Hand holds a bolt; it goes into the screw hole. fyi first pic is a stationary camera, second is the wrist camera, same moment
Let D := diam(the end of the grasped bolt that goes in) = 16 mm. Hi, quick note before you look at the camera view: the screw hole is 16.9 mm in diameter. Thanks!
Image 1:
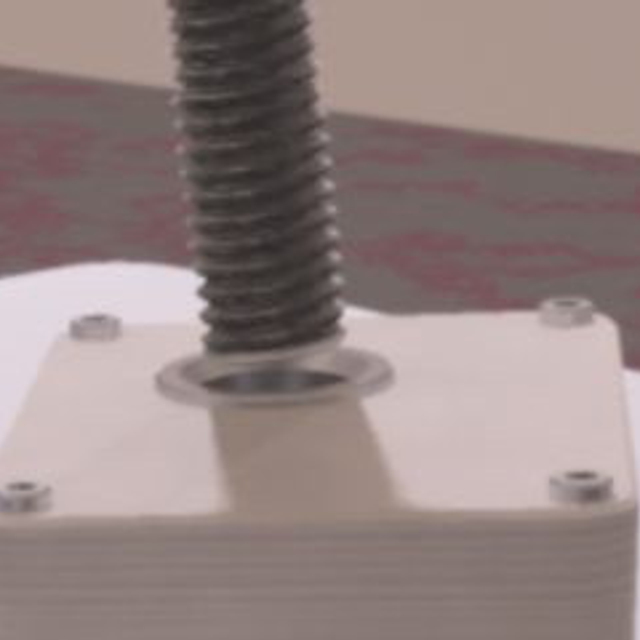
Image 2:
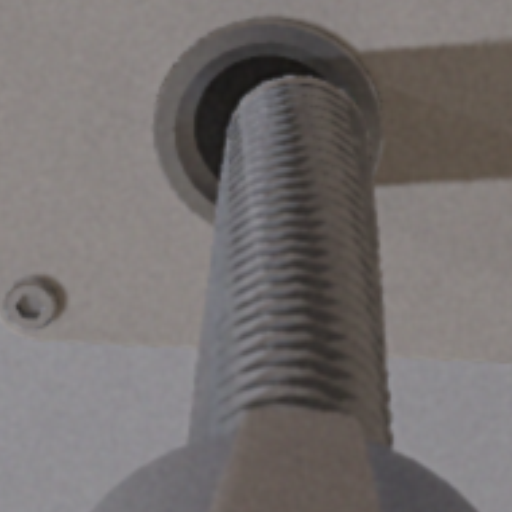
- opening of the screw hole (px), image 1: (273, 369)
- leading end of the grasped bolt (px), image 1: (275, 347)
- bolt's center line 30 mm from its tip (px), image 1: (245, 70)
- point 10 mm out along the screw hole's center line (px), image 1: (272, 278)
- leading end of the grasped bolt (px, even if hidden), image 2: (298, 140)
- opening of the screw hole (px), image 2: (268, 133)
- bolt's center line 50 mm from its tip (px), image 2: (291, 391)
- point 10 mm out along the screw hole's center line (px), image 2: (266, 162)
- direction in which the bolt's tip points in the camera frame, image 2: [0.01, -0.35, 0.94]
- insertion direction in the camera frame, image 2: [0.00, -0.25, 0.97]
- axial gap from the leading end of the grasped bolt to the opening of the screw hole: 3.1 mm
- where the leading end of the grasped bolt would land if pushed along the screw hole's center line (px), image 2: (298, 131)
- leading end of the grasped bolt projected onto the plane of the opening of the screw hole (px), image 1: (275, 376)
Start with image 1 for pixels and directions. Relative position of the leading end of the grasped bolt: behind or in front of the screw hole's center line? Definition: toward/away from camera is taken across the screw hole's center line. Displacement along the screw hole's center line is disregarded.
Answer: in front
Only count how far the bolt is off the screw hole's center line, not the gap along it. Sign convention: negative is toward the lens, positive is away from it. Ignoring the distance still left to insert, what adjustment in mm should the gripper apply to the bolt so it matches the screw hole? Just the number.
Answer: 3.3
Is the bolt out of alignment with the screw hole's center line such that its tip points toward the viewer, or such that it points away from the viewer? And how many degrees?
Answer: 0 deg
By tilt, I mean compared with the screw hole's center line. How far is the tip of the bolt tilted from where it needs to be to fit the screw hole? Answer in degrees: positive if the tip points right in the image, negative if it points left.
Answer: +6°
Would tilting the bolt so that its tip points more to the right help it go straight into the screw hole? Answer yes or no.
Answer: no
